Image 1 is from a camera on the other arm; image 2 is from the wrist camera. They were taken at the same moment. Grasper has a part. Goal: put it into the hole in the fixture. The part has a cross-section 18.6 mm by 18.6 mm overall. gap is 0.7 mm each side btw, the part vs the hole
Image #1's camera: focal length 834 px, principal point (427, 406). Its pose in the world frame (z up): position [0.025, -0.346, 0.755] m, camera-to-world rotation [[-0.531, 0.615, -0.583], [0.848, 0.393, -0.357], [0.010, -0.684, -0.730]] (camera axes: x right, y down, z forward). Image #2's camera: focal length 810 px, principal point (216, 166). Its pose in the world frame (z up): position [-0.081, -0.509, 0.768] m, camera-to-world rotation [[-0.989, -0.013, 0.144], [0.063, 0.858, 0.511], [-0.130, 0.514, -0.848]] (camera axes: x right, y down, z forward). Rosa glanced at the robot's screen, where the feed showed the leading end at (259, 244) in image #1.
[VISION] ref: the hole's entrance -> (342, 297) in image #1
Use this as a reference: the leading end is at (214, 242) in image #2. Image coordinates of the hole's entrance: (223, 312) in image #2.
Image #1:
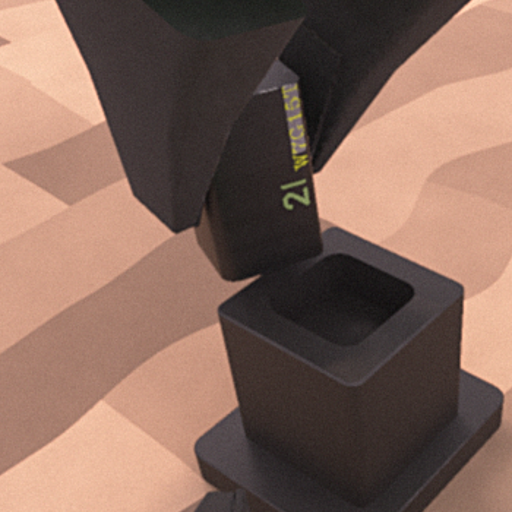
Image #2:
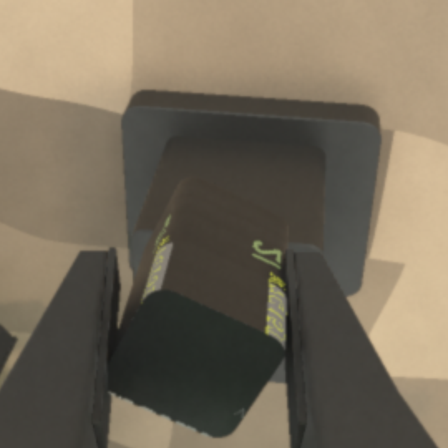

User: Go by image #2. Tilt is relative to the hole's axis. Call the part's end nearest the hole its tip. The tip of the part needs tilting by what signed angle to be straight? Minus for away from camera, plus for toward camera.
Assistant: +5.3°

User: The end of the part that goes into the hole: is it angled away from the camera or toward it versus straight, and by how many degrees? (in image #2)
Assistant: Away from the camera, 5.3°

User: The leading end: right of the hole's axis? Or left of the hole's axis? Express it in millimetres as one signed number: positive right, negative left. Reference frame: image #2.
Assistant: -3.8

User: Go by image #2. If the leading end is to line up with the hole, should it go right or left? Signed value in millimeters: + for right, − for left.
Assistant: +3.8

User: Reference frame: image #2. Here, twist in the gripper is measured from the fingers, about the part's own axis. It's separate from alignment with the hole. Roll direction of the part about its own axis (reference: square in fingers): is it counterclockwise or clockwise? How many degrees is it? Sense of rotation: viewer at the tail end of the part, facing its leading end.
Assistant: 24.5° clockwise

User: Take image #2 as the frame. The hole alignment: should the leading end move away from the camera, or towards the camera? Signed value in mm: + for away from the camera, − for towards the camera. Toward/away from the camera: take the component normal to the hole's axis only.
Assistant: +17.3

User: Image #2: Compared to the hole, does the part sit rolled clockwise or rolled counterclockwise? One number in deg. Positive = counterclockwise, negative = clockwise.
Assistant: -24.4

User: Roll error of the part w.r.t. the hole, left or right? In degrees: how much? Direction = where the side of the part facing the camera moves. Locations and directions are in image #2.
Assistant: 24.4° right

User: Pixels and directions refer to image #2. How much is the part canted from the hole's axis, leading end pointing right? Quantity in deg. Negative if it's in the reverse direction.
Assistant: -1.2

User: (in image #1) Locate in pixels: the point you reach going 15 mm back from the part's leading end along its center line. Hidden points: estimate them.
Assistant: (243, 165)

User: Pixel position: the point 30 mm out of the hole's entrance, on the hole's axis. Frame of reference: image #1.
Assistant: (329, 136)

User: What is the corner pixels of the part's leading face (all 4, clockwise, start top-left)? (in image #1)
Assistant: (192, 236), (288, 208), (329, 253), (226, 286)

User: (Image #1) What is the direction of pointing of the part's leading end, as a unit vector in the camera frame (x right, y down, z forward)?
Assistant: [0.04, 0.74, 0.67]

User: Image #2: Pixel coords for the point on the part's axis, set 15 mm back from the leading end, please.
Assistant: (204, 298)

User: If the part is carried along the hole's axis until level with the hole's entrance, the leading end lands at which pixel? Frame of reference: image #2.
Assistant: (217, 227)

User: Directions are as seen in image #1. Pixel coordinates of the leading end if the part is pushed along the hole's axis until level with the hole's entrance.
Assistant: (262, 262)

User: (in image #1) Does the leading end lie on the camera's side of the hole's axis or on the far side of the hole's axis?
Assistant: far side

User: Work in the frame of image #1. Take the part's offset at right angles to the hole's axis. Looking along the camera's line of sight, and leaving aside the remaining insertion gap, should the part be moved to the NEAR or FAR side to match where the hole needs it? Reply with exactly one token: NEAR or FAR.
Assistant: NEAR

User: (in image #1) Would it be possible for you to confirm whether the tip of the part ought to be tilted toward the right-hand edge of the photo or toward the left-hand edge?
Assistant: It ought to be tilted toward the left-hand edge.
